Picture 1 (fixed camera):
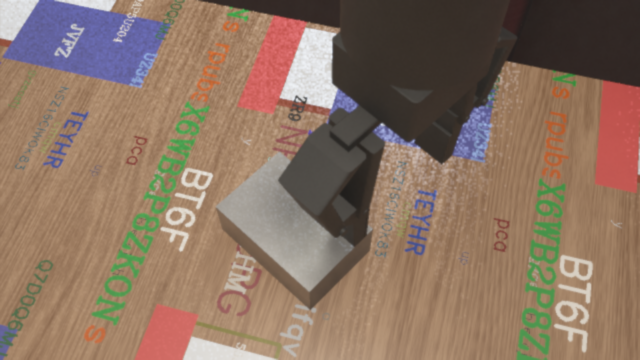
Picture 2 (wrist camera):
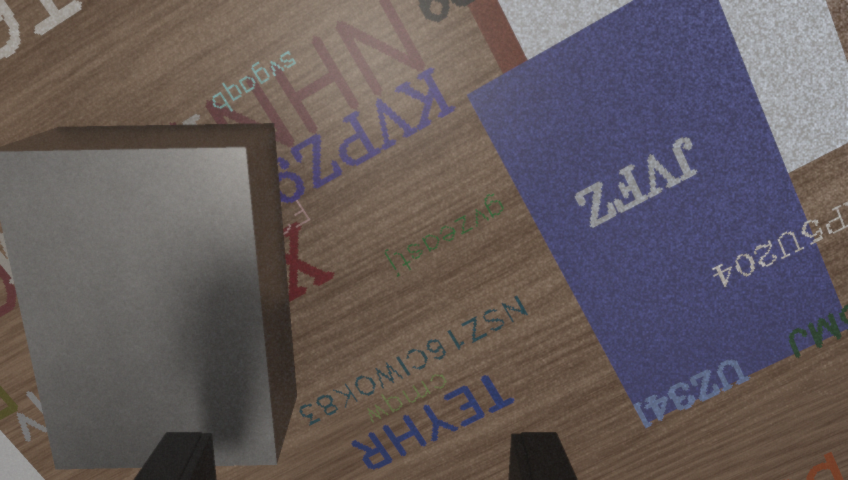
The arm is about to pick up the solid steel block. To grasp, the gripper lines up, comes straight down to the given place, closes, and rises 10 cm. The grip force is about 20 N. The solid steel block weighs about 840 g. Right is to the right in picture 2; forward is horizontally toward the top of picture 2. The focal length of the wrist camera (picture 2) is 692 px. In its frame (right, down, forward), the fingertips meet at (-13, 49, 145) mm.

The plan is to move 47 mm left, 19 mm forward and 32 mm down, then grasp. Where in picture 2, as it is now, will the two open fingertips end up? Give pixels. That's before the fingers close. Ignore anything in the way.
(48, 325) and (300, 325)

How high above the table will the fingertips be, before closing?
9 mm

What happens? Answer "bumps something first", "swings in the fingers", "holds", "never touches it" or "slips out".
holds

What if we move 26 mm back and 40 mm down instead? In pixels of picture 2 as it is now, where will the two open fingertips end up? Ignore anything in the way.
(264, 461) and (486, 461)

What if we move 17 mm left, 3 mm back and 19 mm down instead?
(169, 434) and (427, 434)

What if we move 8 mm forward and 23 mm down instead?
(238, 384) and (496, 384)

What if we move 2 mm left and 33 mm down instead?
(245, 390) and (485, 391)

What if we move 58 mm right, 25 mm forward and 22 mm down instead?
(488, 318) and (753, 318)
